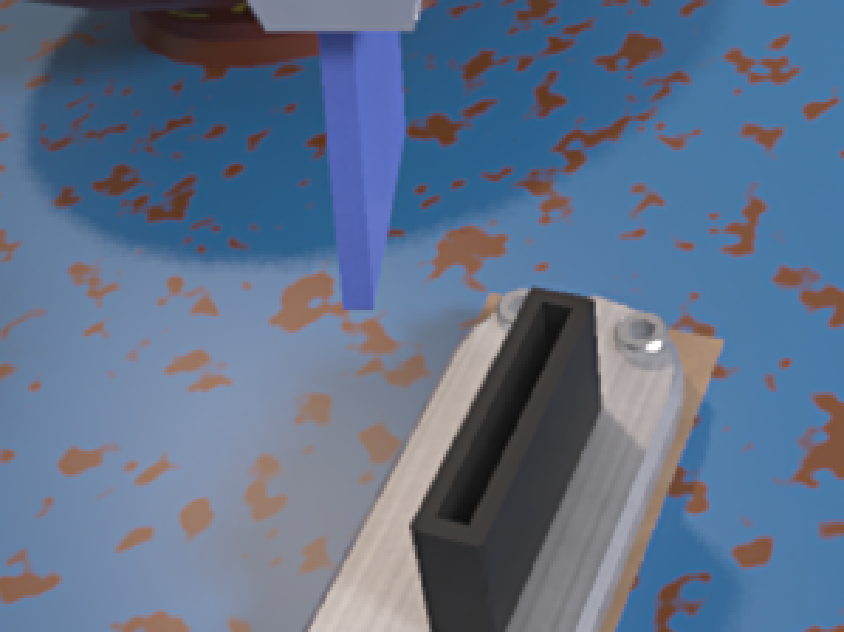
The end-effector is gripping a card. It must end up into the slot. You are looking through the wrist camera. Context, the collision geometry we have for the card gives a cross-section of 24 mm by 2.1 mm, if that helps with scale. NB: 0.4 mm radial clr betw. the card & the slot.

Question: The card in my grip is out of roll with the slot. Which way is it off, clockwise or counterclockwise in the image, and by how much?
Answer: Counterclockwise, by 19.0°.
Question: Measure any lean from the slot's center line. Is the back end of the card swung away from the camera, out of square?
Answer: Yes
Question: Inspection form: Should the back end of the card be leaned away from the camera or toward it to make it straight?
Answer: The back end should be leaned 8.1° toward the camera.
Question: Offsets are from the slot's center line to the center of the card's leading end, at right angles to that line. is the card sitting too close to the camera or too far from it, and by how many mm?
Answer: too close to the camera, 0.6 mm
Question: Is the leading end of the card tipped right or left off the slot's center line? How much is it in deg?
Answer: left, 4.7 degrees
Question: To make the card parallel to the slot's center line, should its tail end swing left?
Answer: yes
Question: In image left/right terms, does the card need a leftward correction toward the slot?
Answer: No
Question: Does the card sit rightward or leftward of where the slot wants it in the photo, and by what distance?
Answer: Leftward, 7.8 mm
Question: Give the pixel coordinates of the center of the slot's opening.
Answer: (508, 406)
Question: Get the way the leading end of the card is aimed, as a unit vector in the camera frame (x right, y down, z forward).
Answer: [0.00, 0.86, 0.52]
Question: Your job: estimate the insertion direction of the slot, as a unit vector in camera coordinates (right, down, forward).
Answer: [0.06, 0.77, 0.64]
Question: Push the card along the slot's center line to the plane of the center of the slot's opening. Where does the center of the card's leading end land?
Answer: (415, 427)
